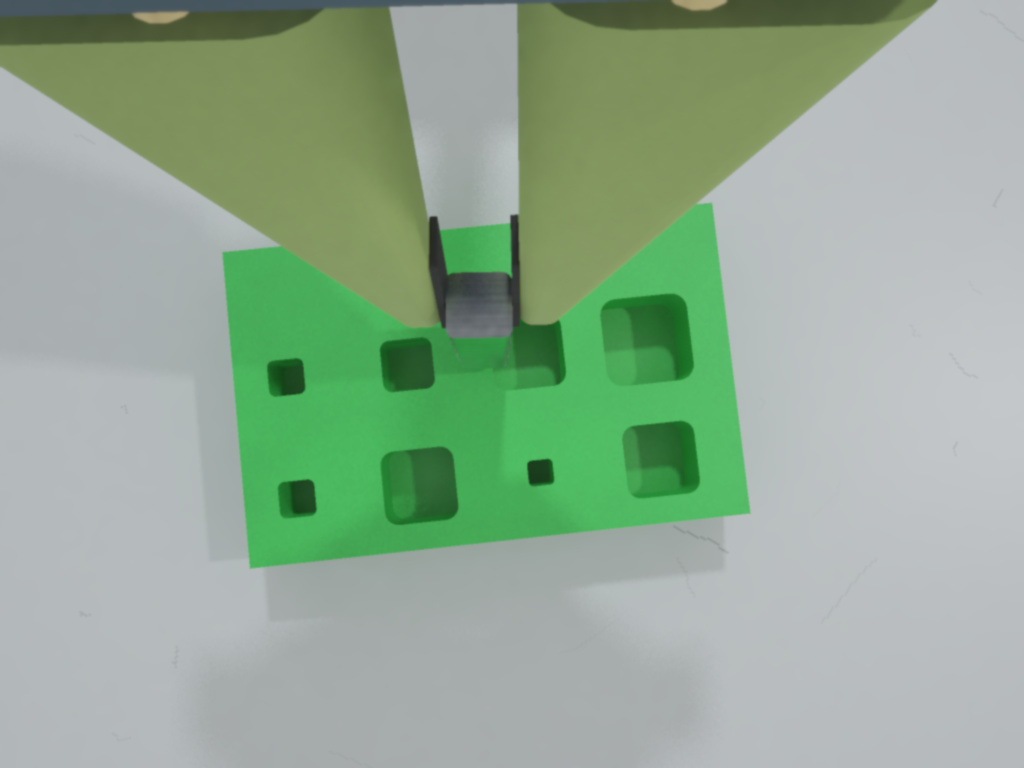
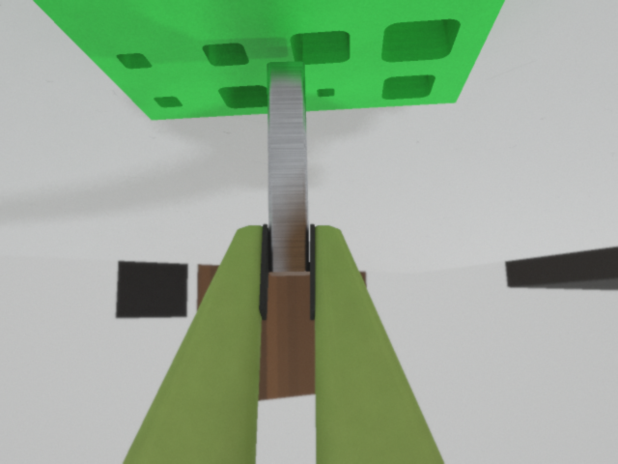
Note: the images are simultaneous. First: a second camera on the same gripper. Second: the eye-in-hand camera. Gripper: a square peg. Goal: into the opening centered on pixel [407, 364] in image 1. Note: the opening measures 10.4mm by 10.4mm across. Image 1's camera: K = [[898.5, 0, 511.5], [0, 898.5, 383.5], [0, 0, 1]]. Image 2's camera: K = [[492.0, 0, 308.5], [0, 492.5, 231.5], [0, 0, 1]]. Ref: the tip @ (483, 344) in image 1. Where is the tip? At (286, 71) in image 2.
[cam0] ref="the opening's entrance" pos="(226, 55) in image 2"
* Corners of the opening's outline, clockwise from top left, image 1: (378, 341), (430, 336), (435, 387), (383, 393)
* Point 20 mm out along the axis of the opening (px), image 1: (396, 354)
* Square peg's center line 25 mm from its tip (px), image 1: (481, 328)
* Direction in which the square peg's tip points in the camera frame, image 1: [-0.02, 0.07, 1.00]
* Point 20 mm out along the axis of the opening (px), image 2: (225, 129)
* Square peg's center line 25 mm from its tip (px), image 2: (288, 168)
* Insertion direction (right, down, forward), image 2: [-0.02, -0.98, 0.18]
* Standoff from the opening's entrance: 6.4 mm
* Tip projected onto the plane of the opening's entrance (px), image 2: (286, 47)
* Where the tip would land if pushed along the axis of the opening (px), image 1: (484, 348)

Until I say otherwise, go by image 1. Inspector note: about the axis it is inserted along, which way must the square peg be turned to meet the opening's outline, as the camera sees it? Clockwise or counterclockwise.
counterclockwise

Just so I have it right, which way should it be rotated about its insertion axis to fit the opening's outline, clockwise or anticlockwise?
Anticlockwise

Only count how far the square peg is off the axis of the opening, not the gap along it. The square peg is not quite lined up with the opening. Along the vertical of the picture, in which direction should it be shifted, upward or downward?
Downward

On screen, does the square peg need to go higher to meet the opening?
No

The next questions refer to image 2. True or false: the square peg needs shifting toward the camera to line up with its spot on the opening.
False

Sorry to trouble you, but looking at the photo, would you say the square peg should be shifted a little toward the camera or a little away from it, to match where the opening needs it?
away
